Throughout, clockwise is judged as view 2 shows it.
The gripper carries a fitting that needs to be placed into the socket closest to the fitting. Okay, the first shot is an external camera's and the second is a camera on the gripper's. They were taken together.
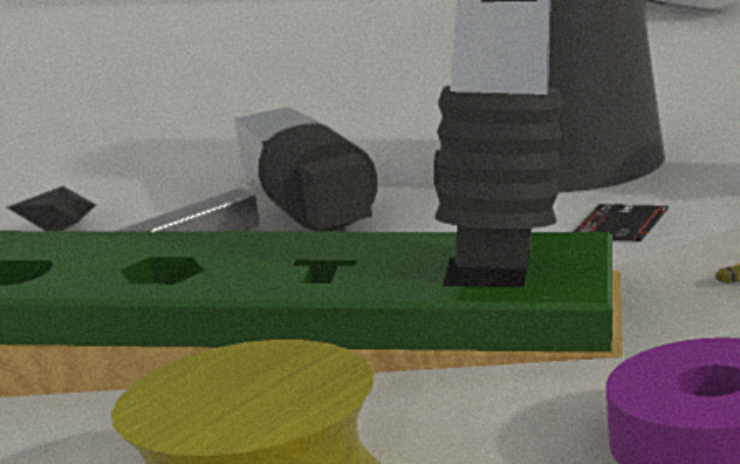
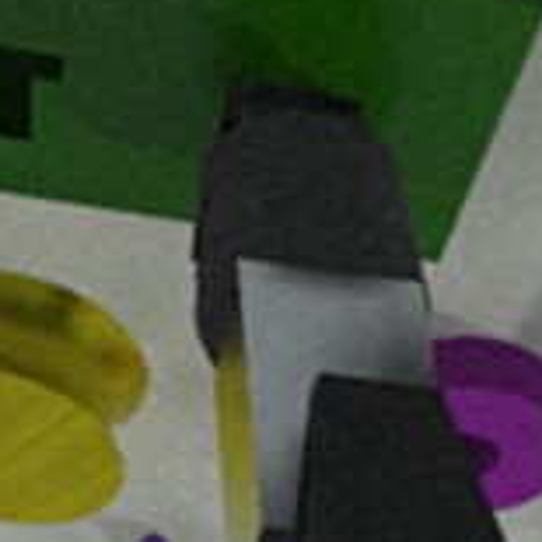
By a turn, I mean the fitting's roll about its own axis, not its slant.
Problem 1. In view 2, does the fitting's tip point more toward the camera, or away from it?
Away
